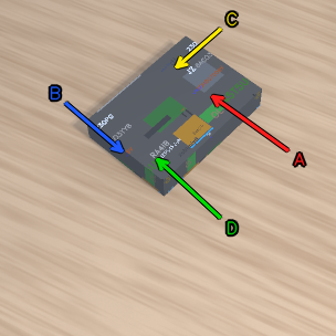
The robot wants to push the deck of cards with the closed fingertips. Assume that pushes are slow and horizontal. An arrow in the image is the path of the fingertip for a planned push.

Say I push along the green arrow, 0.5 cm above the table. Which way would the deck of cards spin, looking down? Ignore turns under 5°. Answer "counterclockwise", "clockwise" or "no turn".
clockwise
